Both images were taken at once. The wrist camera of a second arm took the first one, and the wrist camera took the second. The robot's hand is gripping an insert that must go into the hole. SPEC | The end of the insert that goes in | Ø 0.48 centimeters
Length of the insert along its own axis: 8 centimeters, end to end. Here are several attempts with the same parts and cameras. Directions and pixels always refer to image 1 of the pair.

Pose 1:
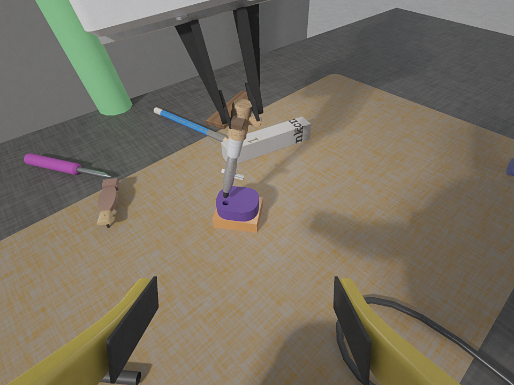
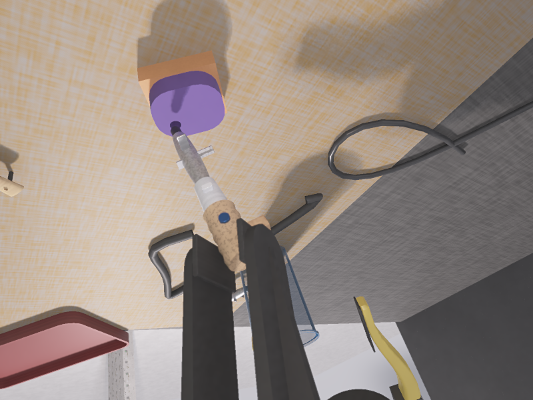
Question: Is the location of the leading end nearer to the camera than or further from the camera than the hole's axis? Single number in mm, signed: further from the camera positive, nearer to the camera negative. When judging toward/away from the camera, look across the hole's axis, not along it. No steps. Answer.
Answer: 2.2
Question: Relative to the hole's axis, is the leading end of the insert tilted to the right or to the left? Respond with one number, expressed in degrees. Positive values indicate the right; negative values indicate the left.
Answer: -13
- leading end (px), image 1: [225, 196]
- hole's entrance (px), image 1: [225, 202]
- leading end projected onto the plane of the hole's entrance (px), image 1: [225, 200]

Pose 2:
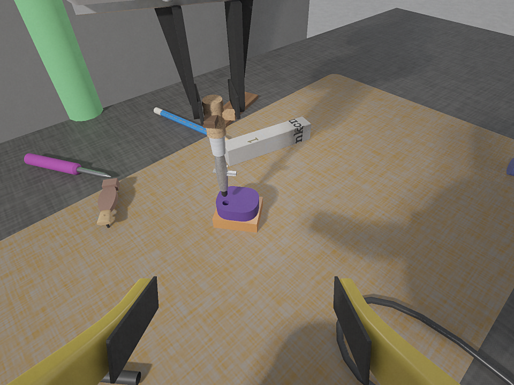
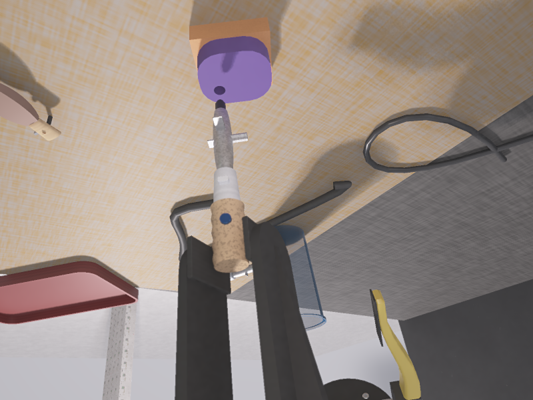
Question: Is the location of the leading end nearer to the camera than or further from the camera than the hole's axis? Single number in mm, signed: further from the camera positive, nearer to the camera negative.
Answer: 0.3
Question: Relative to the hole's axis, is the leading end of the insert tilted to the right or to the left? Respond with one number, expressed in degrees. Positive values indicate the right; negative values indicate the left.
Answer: 0
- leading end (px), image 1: [224, 195]
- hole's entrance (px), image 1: [225, 202]
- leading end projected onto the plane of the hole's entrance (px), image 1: [225, 202]

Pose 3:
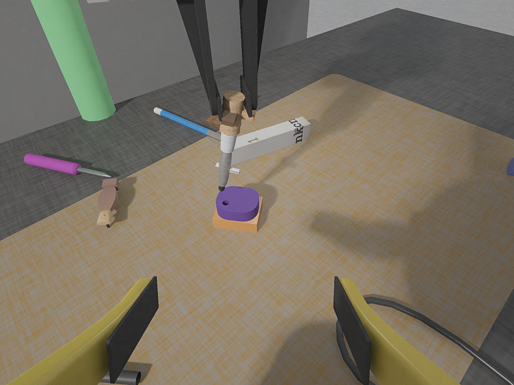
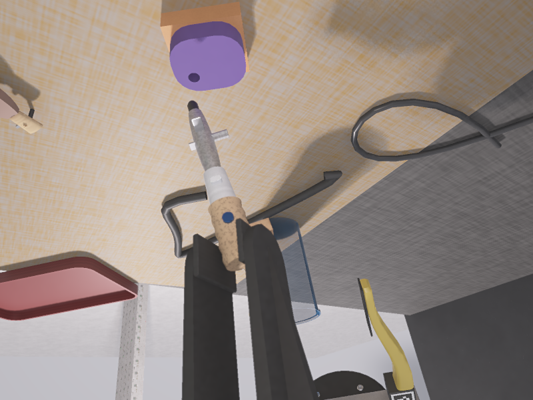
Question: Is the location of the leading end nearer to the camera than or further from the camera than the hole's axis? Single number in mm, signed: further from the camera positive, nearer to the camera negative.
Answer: -0.8
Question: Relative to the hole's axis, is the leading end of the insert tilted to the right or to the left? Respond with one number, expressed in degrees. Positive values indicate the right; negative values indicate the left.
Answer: -11
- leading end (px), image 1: [221, 189]
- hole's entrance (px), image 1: [225, 202]
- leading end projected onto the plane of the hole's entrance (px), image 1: [223, 203]

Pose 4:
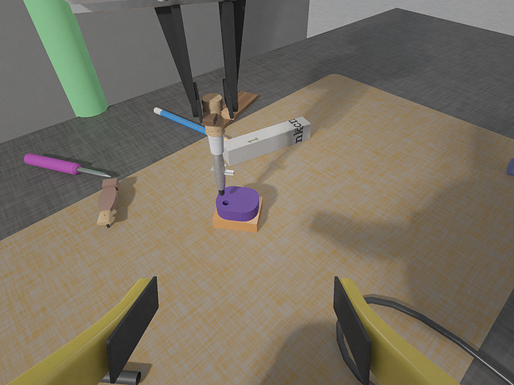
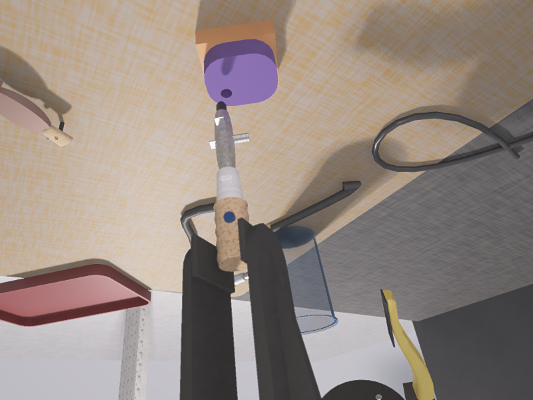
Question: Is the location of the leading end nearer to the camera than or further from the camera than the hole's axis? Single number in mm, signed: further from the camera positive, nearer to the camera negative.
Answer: 2.1
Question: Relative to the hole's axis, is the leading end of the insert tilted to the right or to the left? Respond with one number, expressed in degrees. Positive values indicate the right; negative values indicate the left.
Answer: -2
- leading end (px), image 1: [221, 194]
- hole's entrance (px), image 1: [225, 202]
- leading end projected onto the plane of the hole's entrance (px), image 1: [222, 201]
